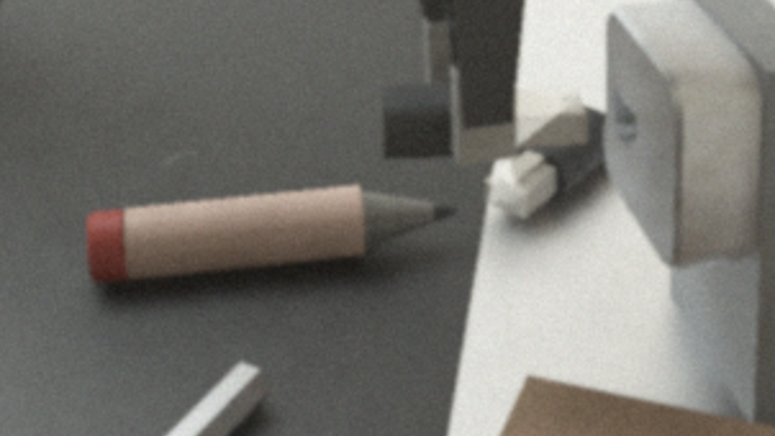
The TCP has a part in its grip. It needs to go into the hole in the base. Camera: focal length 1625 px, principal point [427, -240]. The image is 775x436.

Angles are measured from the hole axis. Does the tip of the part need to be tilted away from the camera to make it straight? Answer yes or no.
yes

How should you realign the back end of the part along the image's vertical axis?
Tilt it down
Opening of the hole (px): [624, 118]
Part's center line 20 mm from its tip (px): [485, 118]
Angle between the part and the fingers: 88°
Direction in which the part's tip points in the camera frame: [1.00, -0.02, 0.08]
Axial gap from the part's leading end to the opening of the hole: 9 mm
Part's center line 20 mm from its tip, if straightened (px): [488, 128]
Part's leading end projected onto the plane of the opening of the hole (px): [622, 109]
